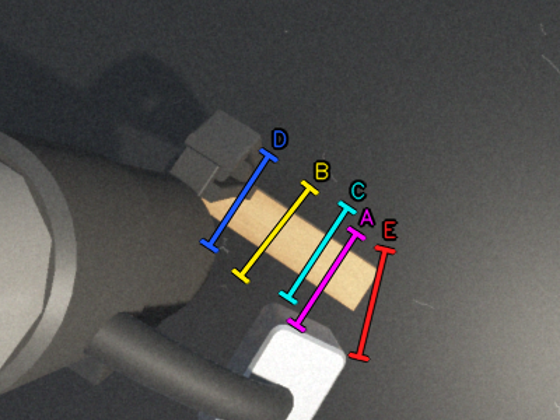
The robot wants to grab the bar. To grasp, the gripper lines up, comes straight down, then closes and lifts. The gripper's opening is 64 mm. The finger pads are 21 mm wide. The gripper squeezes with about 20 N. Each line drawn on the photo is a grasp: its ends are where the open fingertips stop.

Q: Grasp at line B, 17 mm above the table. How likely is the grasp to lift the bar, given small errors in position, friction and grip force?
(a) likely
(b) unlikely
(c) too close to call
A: b
